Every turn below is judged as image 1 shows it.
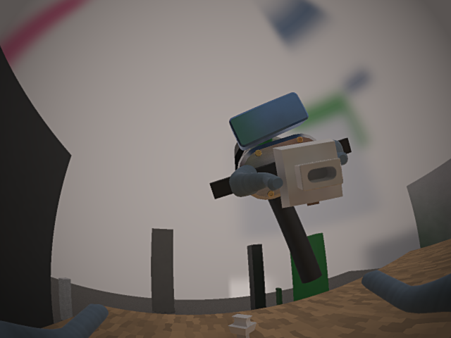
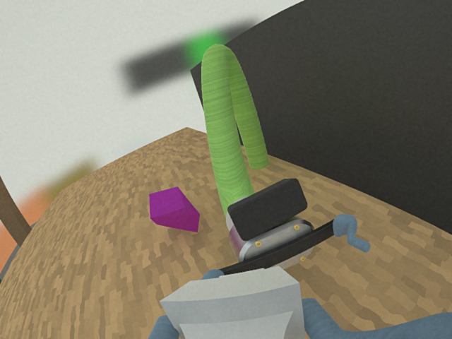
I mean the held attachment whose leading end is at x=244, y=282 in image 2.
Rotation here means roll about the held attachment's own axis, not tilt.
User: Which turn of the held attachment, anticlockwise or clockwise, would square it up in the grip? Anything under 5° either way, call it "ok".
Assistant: anticlockwise
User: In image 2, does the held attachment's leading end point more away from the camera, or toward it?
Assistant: away
